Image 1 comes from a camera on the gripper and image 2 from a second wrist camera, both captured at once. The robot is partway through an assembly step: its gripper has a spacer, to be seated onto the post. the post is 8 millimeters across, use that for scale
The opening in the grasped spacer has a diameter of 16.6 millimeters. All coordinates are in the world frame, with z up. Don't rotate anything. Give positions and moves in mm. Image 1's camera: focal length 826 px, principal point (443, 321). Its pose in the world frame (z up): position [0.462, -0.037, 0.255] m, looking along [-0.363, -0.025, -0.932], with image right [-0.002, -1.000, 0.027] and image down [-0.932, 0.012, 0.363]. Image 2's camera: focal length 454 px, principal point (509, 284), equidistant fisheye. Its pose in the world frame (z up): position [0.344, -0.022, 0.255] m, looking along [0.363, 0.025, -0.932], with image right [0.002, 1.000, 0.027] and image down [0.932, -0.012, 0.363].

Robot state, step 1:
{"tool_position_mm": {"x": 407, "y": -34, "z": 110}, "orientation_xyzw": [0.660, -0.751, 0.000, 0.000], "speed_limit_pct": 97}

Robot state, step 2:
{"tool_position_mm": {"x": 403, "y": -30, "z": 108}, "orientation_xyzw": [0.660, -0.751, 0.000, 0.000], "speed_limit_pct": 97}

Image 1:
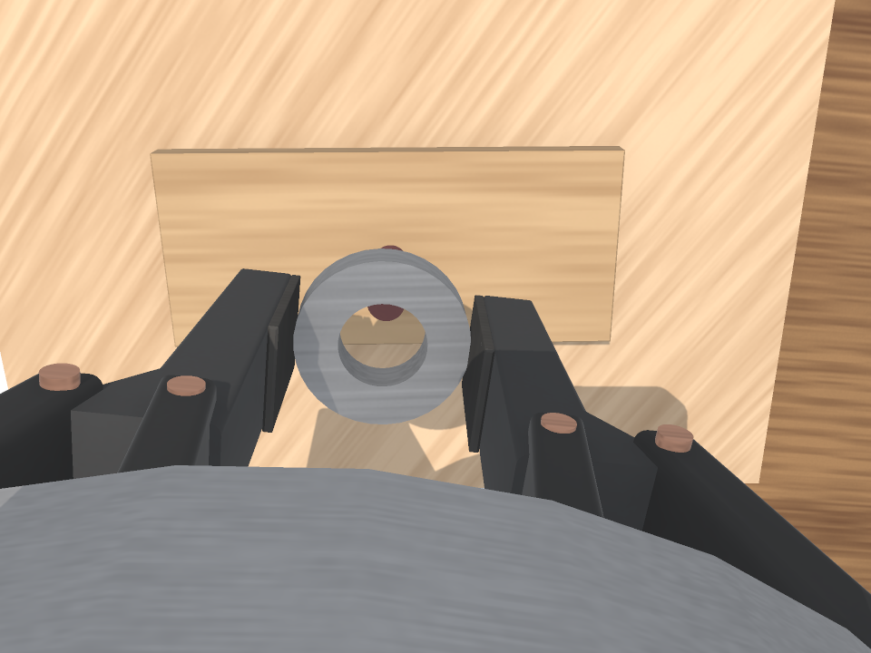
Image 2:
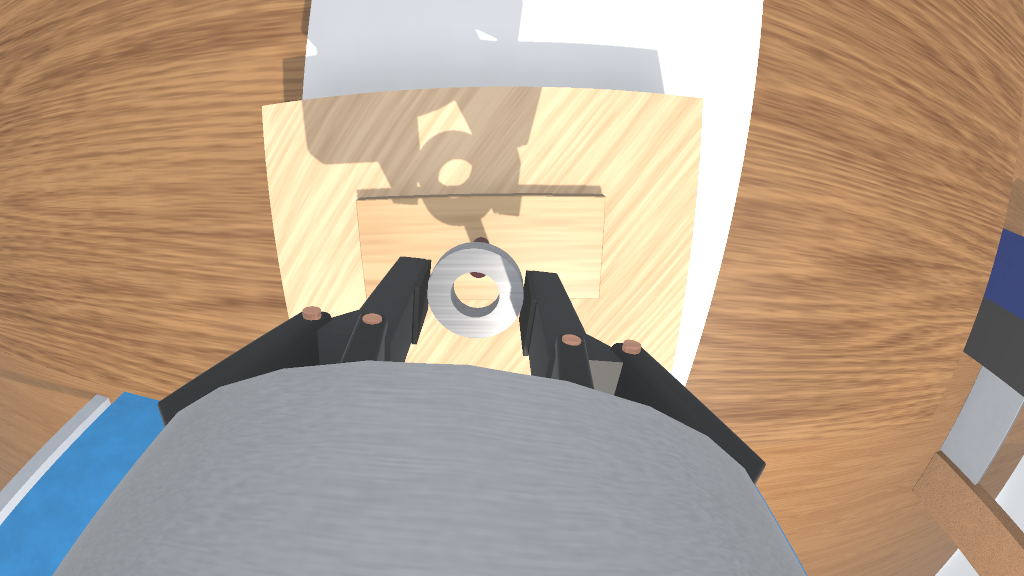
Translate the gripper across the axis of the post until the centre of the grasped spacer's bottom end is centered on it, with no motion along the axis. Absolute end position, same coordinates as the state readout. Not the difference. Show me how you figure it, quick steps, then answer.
Now at {"x": 403, "y": -30, "z": 108}
Move by {"x": -1, "y": 0, "z": 0}
x: 403 - 1 = 402
y: -30 + 0 = -30
z: 108 + 0 = 108
So: {"x": 402, "y": -30, "z": 108}

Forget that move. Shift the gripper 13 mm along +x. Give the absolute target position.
{"x": 416, "y": -30, "z": 108}
